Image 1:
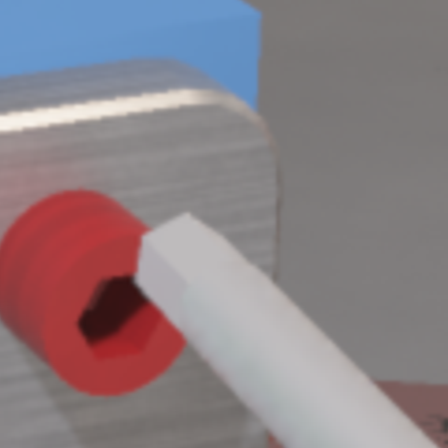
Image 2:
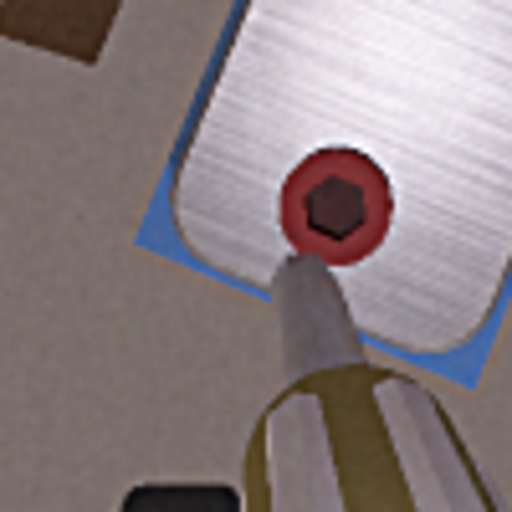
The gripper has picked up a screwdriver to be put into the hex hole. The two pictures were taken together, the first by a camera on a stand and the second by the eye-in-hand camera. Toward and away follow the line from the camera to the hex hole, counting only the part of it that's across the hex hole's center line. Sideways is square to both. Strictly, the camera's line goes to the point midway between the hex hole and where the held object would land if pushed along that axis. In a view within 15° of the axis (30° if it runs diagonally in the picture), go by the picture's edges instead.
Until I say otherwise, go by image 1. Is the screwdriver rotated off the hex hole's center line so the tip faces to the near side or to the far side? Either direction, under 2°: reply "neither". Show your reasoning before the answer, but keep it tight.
If it were straight, the screwdriver would be seen about 35° from end-on
It's seen about 31° from end-on
Its tail end leans 35 - 31 = 4° to the near side, so its tip points to the far side
Answer: far side
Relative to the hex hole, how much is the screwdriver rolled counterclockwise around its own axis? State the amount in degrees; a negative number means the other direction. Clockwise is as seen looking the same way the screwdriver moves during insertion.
23
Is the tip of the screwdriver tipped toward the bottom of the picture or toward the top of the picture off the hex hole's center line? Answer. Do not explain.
up
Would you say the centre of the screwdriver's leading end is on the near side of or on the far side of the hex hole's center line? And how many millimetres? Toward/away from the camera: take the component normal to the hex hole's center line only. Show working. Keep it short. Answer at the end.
Tip at (176, 256), hex hole at (121, 316)
Gap along the axis ≈ 8.1 mm
Pushed straight in, it lands at (128, 217)
Its miss has a component of 57.0 px to the near side
Scale that way ≈ 10.77 px/mm
Offset = 57.0 / 10.77 = 5.3 mm
Answer: near side, 5.3 mm
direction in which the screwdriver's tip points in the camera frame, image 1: [-0.35, -0.25, 0.90]
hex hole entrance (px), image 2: (335, 208)
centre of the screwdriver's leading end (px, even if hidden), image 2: (302, 281)
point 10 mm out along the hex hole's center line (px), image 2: (332, 215)
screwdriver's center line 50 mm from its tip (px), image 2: (328, 378)
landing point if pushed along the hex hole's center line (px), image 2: (305, 273)
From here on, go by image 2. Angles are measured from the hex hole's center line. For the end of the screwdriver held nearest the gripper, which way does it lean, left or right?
right
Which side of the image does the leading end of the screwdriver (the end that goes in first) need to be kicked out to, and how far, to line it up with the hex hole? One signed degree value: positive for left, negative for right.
-5°
